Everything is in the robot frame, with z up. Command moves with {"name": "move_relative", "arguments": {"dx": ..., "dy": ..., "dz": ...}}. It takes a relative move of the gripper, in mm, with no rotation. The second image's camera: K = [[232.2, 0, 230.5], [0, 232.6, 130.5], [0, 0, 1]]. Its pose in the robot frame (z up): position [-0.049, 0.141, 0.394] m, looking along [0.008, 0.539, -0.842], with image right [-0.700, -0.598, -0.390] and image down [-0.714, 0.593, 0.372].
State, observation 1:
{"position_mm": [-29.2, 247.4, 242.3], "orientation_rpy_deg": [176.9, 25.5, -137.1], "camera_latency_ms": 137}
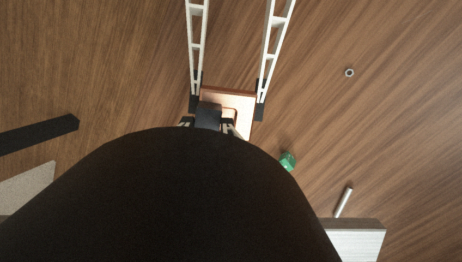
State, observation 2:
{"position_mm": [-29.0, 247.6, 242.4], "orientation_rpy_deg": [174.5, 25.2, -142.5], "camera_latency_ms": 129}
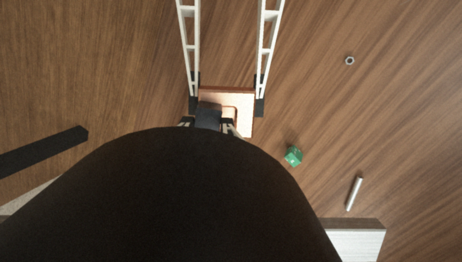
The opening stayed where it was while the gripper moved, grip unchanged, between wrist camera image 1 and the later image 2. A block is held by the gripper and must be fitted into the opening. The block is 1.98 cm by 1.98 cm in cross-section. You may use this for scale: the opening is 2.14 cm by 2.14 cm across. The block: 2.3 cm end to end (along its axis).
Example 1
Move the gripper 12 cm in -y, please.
{"name": "move_relative", "arguments": {"dx": 0.0, "dy": -120.0, "dz": 0.0}}

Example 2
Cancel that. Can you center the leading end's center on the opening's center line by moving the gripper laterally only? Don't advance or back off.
{"name": "move_relative", "arguments": {"dx": -12.0, "dy": -2.2, "dz": -4.5}}

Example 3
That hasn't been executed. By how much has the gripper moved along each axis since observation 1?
[0.2, 0.2, 0.1]

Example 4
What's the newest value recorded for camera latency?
129 ms
